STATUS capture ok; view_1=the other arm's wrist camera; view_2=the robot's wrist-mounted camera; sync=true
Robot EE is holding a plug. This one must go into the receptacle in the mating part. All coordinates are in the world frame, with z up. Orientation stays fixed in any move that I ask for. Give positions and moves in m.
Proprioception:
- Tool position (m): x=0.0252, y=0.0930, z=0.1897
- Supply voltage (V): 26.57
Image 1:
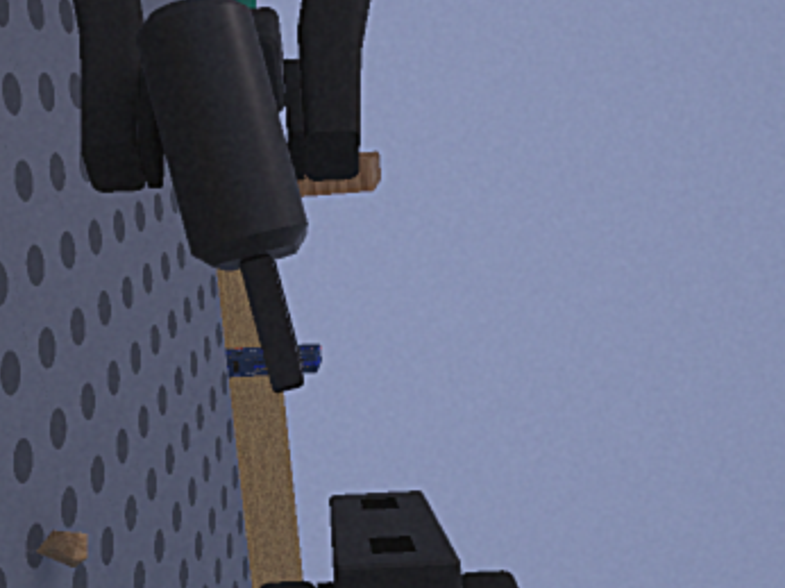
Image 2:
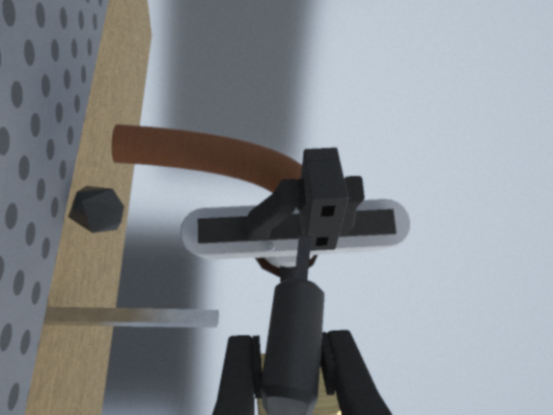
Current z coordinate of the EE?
0.1897
